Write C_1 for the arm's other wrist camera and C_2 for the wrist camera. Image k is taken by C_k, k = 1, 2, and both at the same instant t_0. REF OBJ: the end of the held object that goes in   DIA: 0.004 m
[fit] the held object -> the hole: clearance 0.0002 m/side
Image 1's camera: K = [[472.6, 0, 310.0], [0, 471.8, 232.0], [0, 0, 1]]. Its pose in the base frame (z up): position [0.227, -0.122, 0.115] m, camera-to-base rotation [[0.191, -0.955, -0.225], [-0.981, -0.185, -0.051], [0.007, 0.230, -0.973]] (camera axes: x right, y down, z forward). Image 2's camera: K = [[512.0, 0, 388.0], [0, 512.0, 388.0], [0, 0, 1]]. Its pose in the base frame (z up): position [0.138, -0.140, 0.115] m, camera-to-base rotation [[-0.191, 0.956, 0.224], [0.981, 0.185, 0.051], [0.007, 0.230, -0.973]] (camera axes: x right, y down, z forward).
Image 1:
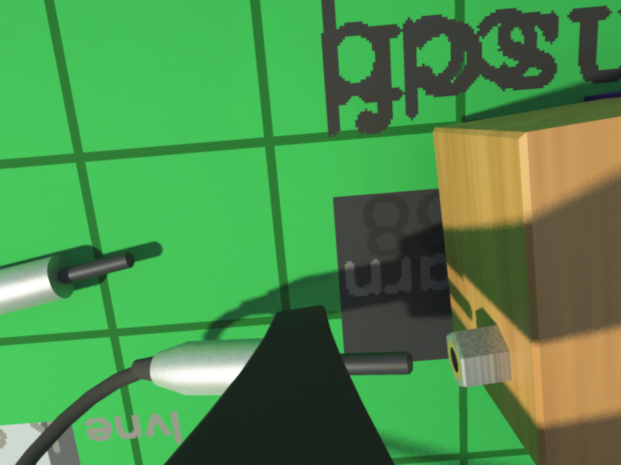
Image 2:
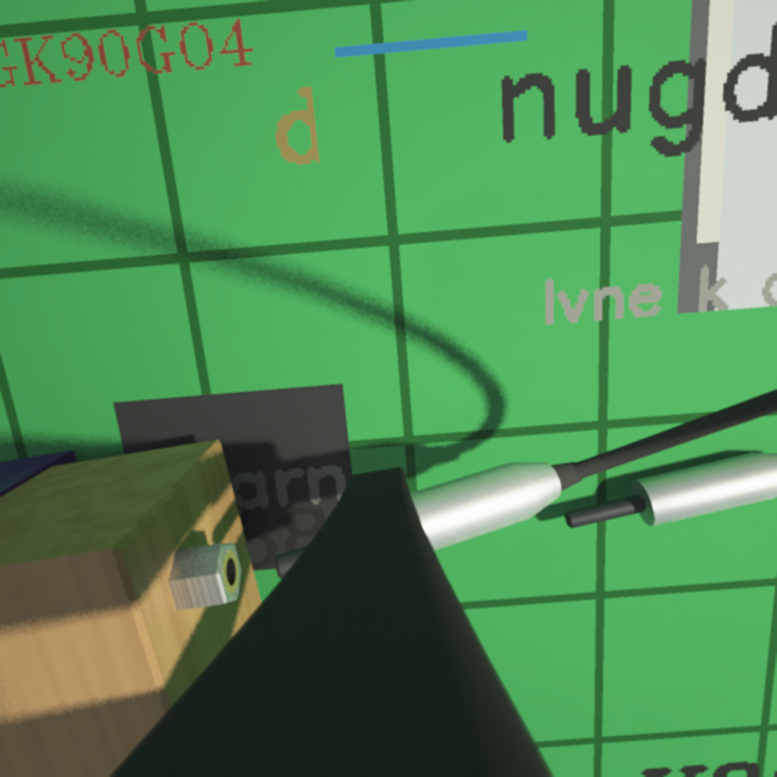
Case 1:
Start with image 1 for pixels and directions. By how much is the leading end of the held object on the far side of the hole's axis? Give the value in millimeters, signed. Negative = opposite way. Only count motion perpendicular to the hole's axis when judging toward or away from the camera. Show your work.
Image 1: tip at (411,362), hole at (454,359)
Image 2: tip at (276,568), hole at (231,571)
Let g be the gap along the axis, d the offset away from image 1's camera, and s the offset downward in image 1
s ≈ -0.6 mm
In image 1 it looks 7.3 mm out along the axis: 0.98 g + 0.21 d = 7.3
In image 2 it looks 0.6 mm across the axis (down is positive): -0.87 d - 0.49 s = 0.6
Solving: g = 7.5 mm, d = -0.4 mm
Answer: -0.4
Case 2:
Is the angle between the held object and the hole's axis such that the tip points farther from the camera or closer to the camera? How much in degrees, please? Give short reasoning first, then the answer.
If it were straight, the held object would be seen about 83° from end-on
It's seen about 97° from end-on
Its rear end leans 97 - 83 = 14° farther from the camera, so its tip points closer to the camera
Answer: Closer, 14 deg
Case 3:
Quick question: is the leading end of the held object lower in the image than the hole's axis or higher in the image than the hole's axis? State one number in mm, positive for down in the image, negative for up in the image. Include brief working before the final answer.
Tip at (411,362), hole at (454,359)
Gap along the axis ≈ 7.5 mm
Pushed straight in, it lands at (454,356)
Its miss has a component of 3.4 px up in the image
Scale that way ≈ 5.91 px/mm
Offset = 3.4 / 5.91 = 0.6 mm
Answer: -0.6
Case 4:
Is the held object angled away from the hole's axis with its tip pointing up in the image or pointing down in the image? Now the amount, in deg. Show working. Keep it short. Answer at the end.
Tip at (411,362)
50 mm back along its center line: (171,368)
If it were straight, that would be at (137,405)
The difference has a component of 33.7 px up in the image
At about 5.32 px/mm, that's 33.7 / 5.32 = 6.3 mm
Its rear end leans asin(6.3 / 50) = 7° that way, so its tip points down in the image
Answer: Down, 7 deg
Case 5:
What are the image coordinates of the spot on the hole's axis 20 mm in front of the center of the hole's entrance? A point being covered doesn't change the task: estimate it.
(342,376)
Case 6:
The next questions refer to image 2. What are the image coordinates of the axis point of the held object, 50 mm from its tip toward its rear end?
(537,484)
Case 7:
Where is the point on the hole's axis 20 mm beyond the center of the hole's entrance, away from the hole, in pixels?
(349,553)
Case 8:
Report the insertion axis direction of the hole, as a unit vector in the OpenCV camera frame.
[-0.99, 0.16, 0.03]
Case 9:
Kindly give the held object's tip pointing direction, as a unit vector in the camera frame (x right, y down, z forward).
[-0.94, 0.24, -0.24]
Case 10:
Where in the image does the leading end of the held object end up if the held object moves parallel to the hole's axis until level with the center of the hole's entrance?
(231,575)
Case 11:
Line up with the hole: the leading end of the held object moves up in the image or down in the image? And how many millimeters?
Up, 0.6 mm
